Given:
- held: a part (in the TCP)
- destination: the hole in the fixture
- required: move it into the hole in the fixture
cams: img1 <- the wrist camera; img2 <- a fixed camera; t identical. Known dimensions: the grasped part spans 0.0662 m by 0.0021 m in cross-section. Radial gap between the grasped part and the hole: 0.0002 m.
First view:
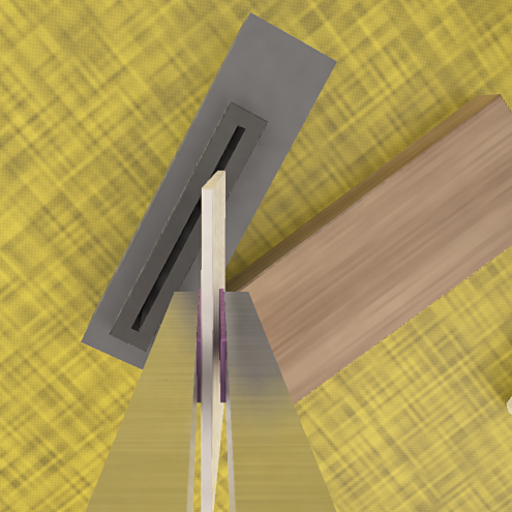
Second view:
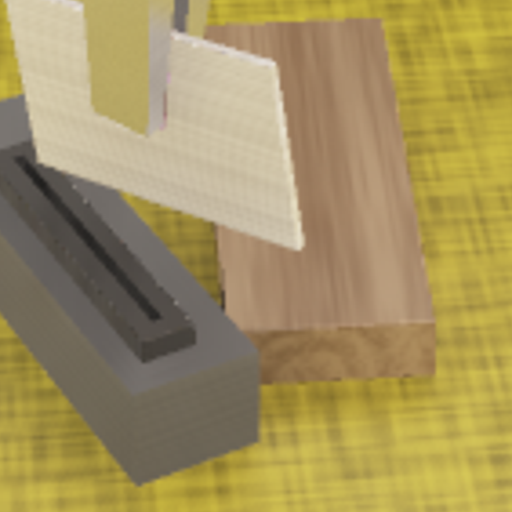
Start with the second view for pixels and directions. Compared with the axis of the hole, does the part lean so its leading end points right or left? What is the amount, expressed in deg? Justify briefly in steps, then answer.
Leading end at [168, 203]
10 mm back along its center line: [161, 166]
If it were straight, that would be at [167, 163]
The difference has a component of 5.5 px left
At about 4.85 px/mm, that's 5.5 / 4.85 = 1.1 mm
Its rear end leans asin(1.1 / 10) = 6° that way, so its leading end points right
Final answer: right, 6°
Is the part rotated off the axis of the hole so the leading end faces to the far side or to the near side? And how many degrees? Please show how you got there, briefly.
If it were straight, the part would be seen about 55° from end-on
It's seen about 51° from end-on
Its rear end leans 55 - 51 = 4° to the near side, so its leading end points to the far side
Final answer: far side, 4°
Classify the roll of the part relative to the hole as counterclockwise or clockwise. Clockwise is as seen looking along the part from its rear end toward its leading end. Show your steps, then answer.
Across its leading end, its midline runs from [44, 161] to [298, 247]
Matched to the hole, that would run from [99, 125] to [242, 287]
So it's rolled about 28° counterclockwise
Final answer: counterclockwise
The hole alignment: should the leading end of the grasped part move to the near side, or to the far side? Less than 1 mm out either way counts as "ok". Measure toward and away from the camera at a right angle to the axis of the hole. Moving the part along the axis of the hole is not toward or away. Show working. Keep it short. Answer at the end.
The second view: leading end at [168, 203], hole at [85, 235]
The first view: leading end at [220, 290], hole at [187, 230]
Let g be the gap along the axis, d the offset away from the second view's camera, and s the offset to the right in the second view
s ≈ 17.6 mm
In the second view it looks 5.5 mm out along the axis: 0.81 g + 0.58 d - 0.01 s = 5.5
In the first view it looks 8.6 mm across the axis (right is positive): 0.82 d + 0.57 s = 8.6
Solving: g = 8.3 mm, d = -1.7 mm
Final answer: far side
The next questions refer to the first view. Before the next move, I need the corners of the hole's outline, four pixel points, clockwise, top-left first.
[237, 125], [245, 130], [139, 330], [131, 327]
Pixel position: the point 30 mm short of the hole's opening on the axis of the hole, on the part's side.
[188, 260]
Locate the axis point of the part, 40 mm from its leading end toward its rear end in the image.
[209, 349]
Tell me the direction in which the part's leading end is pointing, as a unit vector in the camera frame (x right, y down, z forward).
[0.06, -0.11, 0.99]
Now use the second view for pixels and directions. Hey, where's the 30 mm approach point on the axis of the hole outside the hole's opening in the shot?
[79, 115]
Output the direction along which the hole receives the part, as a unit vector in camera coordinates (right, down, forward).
[0.01, 0.89, 0.45]
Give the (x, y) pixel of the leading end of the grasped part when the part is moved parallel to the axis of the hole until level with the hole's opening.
[169, 236]
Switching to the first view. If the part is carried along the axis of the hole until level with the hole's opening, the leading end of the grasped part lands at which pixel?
[218, 281]
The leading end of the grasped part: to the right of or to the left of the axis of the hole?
right
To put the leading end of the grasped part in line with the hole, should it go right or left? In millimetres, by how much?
left, 7.0 mm
